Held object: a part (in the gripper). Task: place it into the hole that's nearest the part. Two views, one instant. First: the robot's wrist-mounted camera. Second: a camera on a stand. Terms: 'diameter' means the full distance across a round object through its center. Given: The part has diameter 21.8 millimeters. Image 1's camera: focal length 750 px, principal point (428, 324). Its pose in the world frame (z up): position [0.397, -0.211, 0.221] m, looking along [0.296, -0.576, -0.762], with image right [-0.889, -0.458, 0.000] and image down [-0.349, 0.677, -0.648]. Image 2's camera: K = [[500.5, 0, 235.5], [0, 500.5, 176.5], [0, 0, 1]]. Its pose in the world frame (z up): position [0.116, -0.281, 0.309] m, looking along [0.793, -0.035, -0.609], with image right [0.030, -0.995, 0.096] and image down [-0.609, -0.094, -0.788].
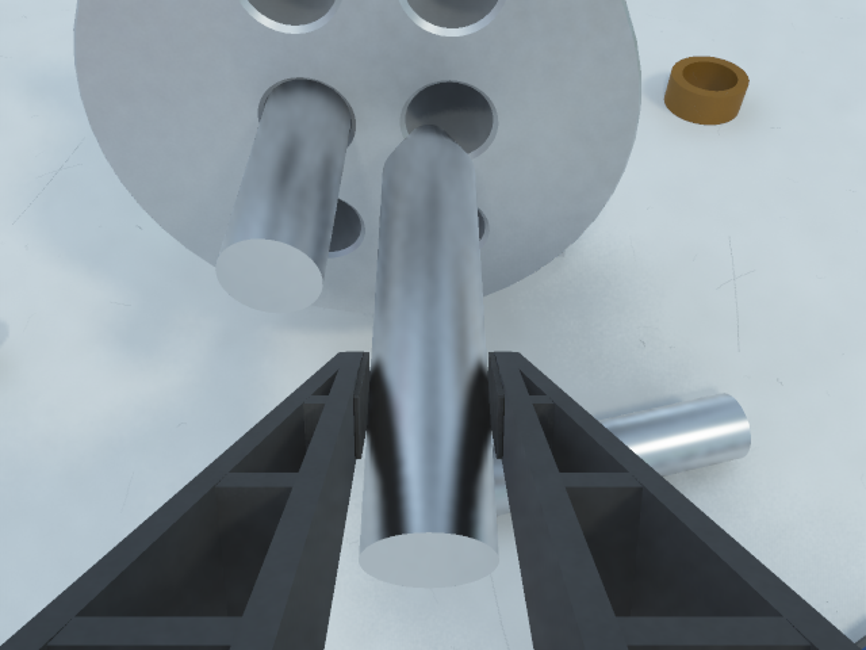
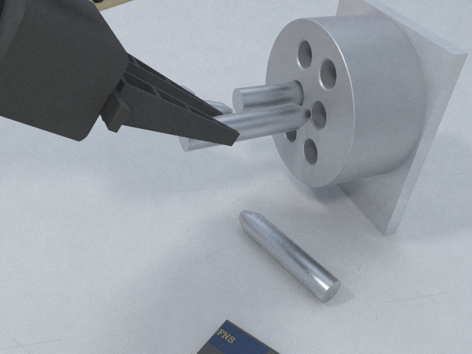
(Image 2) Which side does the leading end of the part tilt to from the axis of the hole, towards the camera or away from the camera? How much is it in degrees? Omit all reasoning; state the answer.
away, 1 degree
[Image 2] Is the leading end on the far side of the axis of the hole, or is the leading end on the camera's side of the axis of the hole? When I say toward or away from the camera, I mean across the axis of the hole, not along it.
far side
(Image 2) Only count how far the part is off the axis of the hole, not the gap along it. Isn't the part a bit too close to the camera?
No
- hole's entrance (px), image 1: (448, 124)
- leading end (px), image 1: (428, 142)
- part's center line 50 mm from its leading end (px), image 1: (428, 293)
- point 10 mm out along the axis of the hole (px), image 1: (448, 148)
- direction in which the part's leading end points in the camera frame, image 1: [0.00, -0.77, 0.64]
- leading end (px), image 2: (307, 114)
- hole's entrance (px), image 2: (317, 115)
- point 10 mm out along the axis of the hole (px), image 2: (307, 117)
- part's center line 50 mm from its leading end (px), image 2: (252, 124)
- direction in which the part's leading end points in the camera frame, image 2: [0.90, -0.20, 0.39]
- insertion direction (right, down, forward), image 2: [0.91, -0.17, 0.37]
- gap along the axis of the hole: 6.8 mm
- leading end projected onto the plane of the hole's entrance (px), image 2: (314, 113)
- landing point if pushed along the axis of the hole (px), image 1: (429, 125)
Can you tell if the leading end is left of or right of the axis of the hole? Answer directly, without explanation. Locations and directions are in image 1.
left
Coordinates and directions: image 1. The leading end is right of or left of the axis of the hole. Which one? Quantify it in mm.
left, 4.8 mm
